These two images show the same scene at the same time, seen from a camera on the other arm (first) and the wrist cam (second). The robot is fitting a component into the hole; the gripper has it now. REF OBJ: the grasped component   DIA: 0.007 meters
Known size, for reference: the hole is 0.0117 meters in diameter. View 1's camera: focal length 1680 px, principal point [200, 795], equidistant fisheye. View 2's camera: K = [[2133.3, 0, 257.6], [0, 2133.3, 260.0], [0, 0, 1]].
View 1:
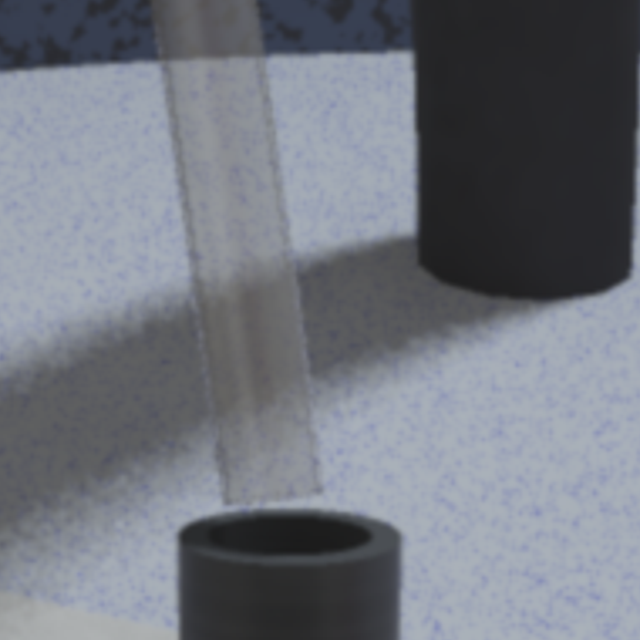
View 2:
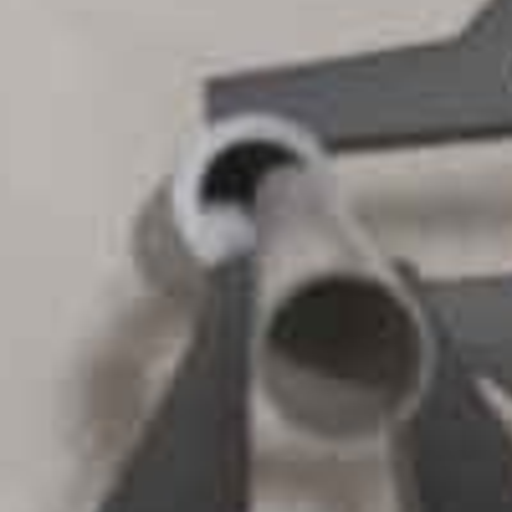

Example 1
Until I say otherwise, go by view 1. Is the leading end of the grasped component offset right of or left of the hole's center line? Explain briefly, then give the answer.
Leading end at [273, 498], hole at [289, 534]
Gap along the axis ≈ 3.3 mm
Pushed straight in, it lands at [273, 544]
Its miss has a component of 16.1 px left
Scale that way ≈ 14.49 px/mm
Offset = 16.1 / 14.49 = 1.1 mm
So: left

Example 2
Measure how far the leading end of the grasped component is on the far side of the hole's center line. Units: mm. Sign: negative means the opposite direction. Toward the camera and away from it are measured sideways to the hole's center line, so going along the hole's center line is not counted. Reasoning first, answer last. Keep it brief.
Leading end at [273, 498], hole at [289, 534]
Gap along the axis ≈ 3.3 mm
Pushed straight in, it lands at [273, 544]
Its miss has a component of 10.0 px closer to the camera
Scale that way ≈ 3.64 px/mm
Offset = 10.0 / 3.64 = 2.7 mm
So: -2.7

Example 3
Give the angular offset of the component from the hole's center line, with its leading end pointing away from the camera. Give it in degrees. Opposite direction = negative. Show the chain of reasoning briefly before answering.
If it were straight, the component would be seen about 77° from end-on
It's seen about 86° from end-on
Its back end leans 86 - 77 = 9° farther from the camera, so its leading end points closer to the camera
So: -9
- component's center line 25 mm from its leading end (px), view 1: [223, 134]
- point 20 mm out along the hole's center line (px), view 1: [290, 248]
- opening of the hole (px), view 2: [257, 197]
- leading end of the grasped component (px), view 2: [291, 203]
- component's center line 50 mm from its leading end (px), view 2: [303, 237]
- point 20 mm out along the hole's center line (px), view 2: [289, 173]
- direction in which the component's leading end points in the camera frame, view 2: [0.00, -0.07, 1.00]
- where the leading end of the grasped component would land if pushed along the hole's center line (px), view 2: [286, 206]
